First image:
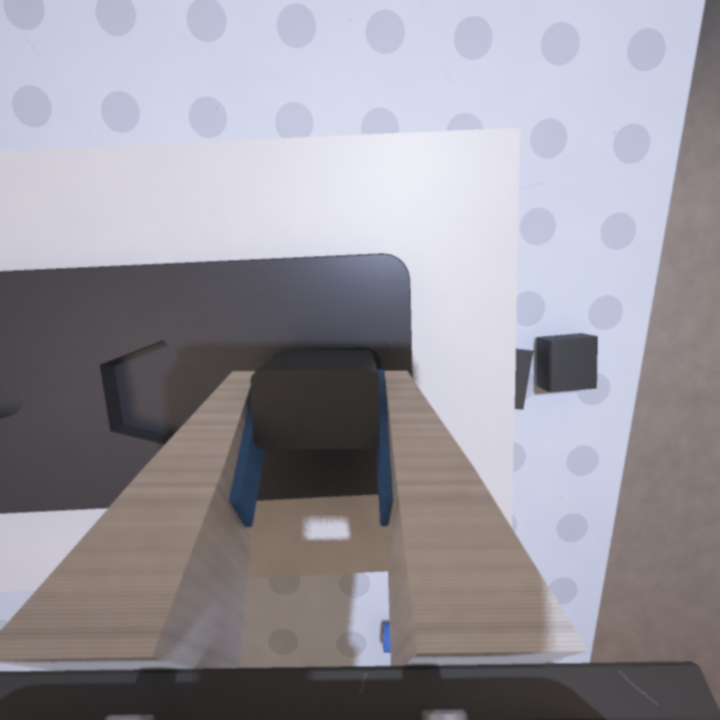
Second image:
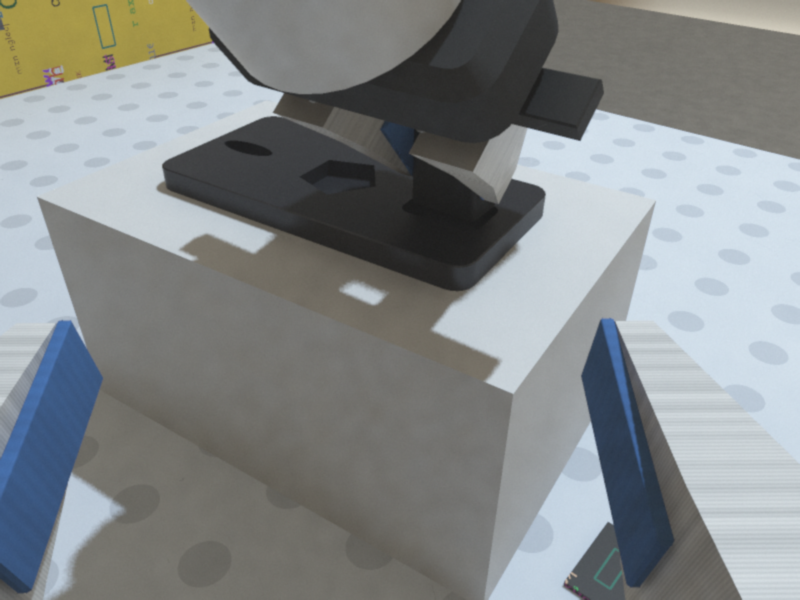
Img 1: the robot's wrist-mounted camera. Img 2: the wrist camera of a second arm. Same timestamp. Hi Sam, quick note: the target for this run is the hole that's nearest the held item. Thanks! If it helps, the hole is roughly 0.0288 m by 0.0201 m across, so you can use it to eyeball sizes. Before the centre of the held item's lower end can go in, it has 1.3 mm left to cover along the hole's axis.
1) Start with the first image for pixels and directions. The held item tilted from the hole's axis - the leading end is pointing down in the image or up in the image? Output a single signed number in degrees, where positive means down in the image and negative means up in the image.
0
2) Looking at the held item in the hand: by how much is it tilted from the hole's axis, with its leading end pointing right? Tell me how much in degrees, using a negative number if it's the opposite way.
0
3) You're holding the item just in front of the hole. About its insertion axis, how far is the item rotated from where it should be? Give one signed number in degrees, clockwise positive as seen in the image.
+3°
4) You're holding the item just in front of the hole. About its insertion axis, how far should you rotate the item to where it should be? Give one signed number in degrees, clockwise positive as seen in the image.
-3°
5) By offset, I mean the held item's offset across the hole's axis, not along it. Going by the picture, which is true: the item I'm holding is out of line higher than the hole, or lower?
higher
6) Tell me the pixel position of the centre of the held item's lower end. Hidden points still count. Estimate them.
[325, 380]
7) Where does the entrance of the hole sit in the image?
[326, 387]
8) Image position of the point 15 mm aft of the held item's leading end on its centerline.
[320, 395]
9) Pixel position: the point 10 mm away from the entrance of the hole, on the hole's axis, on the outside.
[323, 397]
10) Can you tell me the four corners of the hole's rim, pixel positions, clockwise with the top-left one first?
[267, 351], [380, 346], [383, 422], [273, 427]
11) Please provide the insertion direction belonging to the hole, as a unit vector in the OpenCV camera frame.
[-0.02, -0.17, 0.99]
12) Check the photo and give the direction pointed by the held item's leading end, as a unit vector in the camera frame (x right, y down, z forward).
[-0.02, -0.17, 0.99]
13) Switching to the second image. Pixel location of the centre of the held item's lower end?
[453, 202]
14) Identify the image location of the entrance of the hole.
[450, 208]
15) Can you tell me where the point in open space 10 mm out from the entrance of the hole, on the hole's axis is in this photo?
[451, 181]
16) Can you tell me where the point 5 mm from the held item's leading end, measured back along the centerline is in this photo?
[454, 189]
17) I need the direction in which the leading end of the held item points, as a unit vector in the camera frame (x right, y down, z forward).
[-0.01, 0.81, 0.58]
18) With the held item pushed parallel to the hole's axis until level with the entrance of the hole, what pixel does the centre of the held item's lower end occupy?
[453, 206]
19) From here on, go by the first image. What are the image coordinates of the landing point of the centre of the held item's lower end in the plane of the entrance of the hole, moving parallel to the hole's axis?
[325, 379]
